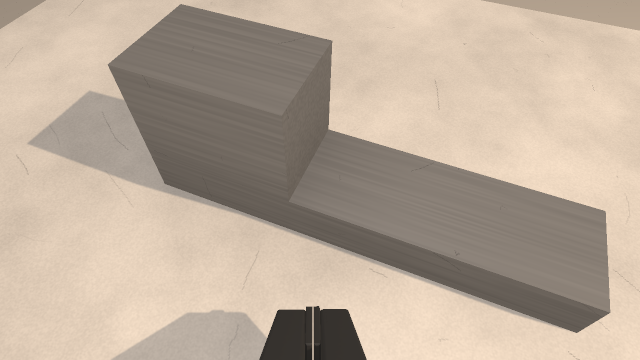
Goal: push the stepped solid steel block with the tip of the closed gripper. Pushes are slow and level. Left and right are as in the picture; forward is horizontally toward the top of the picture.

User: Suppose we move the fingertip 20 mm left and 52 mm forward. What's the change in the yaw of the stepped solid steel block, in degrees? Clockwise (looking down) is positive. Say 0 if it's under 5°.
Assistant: 7
